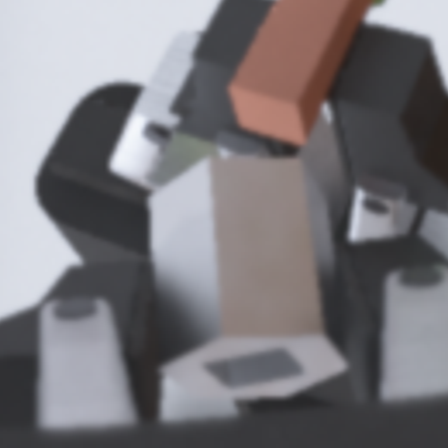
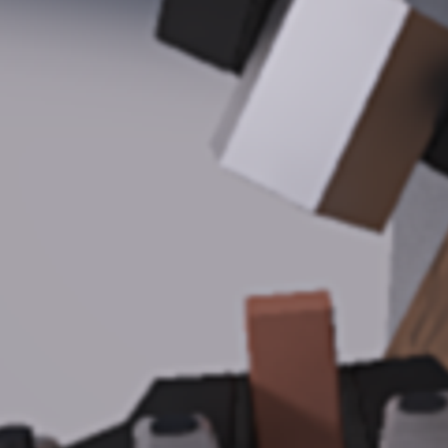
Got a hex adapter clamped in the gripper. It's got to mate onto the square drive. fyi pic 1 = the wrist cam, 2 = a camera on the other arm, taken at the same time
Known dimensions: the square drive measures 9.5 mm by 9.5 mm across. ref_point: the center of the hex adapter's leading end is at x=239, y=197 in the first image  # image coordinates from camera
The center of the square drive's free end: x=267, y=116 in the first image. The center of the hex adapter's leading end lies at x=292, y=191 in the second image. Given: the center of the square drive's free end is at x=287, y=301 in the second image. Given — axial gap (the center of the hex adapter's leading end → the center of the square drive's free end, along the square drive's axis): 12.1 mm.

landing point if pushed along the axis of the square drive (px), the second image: x=302, y=300
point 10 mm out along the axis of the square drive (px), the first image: x=234, y=180
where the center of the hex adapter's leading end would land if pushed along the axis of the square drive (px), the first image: x=279, y=119
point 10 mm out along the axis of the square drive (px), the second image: x=279, y=211
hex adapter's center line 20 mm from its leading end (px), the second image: x=371, y=21
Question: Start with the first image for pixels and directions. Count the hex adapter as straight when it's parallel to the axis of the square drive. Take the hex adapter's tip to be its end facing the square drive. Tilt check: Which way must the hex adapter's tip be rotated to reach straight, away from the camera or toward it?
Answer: The tip must be rotated 11° toward the camera.
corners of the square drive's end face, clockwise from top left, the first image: x=228, y=85, x=297, y=105, x=306, y=146, x=240, y=126
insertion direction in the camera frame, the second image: [0.08, 0.99, 0.06]
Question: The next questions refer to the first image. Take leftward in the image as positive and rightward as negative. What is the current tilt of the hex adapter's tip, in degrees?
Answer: 28°
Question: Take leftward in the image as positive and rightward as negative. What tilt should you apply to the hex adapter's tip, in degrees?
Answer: -28°
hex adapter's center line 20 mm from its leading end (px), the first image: x=253, y=348
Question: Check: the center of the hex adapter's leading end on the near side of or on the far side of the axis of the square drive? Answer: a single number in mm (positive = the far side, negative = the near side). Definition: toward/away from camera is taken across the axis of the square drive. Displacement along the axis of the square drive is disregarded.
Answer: -0.7
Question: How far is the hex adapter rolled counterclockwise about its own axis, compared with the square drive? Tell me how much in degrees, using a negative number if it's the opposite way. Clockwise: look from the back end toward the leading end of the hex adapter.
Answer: 9
